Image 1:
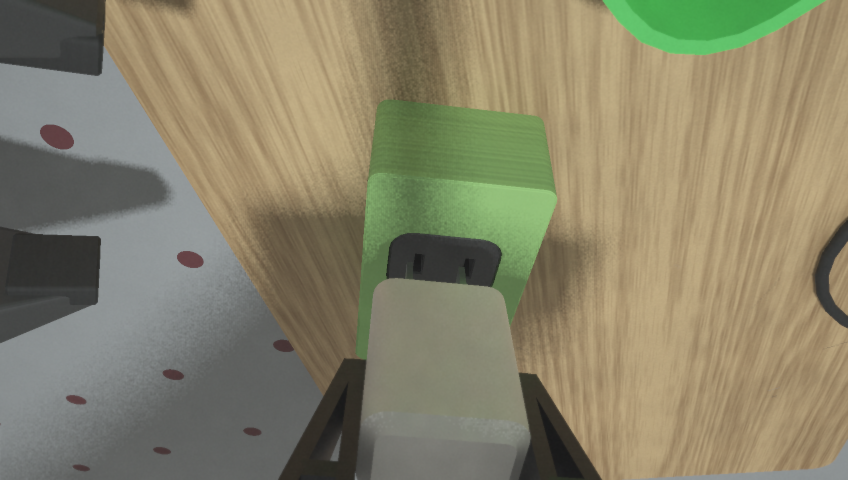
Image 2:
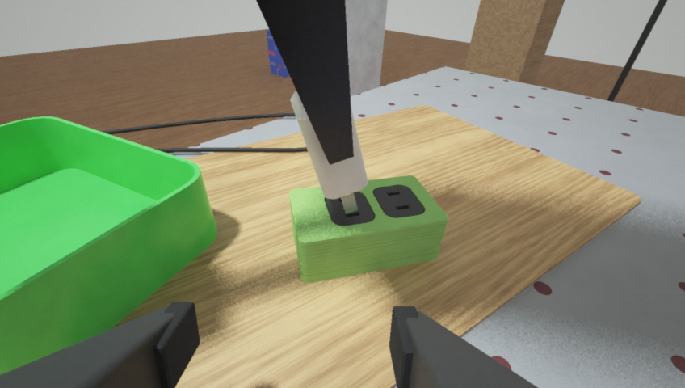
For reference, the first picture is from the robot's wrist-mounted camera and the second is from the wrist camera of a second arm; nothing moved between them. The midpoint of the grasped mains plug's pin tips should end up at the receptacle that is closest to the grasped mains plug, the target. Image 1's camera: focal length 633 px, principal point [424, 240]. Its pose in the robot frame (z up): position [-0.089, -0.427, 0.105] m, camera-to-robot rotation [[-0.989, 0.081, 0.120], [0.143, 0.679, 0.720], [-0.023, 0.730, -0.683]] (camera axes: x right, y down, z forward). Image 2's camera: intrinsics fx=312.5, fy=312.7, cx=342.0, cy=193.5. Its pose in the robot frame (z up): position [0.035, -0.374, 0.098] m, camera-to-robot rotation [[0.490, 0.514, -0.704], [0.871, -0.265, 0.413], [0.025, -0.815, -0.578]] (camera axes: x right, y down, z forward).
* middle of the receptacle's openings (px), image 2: [348, 206]
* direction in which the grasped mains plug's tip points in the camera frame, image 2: [0.22, 0.76, 0.61]
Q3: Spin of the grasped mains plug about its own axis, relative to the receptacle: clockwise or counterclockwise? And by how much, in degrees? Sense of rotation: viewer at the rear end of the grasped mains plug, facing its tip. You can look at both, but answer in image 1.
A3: 0 deg
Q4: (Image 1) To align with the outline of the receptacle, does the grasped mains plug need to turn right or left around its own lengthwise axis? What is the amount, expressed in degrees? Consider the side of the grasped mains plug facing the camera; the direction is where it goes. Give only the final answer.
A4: 0 deg
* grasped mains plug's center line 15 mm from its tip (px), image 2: [341, 180]
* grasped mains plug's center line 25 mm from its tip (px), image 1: [436, 341]
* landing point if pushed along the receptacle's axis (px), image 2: [348, 209]
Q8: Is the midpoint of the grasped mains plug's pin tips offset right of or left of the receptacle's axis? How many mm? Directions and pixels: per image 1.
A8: 2.1 mm left
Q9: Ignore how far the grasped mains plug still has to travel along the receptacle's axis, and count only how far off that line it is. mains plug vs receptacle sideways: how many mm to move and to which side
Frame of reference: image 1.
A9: 2.1 mm, right
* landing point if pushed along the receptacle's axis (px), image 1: [434, 262]
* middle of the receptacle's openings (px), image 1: [442, 266]
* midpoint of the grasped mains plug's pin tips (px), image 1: [434, 274]
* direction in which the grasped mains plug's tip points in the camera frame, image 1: [-0.01, -0.53, 0.85]
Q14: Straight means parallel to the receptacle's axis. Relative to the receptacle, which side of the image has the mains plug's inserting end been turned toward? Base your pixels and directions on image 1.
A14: Left
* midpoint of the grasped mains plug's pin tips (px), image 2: [348, 204]
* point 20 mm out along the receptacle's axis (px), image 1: [442, 331]
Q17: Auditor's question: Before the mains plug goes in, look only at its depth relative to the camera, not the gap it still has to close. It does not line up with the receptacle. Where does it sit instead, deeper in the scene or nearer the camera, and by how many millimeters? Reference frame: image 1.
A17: Nearer the camera, 1.4 mm
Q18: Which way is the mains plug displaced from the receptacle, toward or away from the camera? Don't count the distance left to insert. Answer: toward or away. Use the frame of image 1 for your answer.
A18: toward
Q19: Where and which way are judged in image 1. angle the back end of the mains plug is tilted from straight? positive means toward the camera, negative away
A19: +15°
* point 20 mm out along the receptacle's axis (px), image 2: [350, 173]
